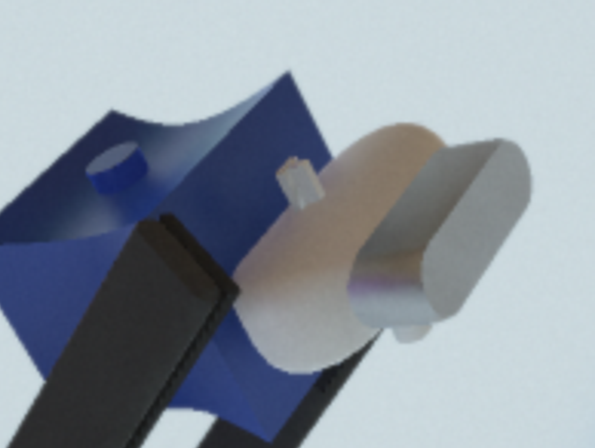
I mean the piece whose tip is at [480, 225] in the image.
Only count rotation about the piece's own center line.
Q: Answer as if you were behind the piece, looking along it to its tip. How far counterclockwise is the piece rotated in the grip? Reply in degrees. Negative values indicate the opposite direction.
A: -28

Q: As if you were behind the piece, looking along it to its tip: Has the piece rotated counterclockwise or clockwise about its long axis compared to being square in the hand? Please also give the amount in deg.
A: Clockwise, 28°
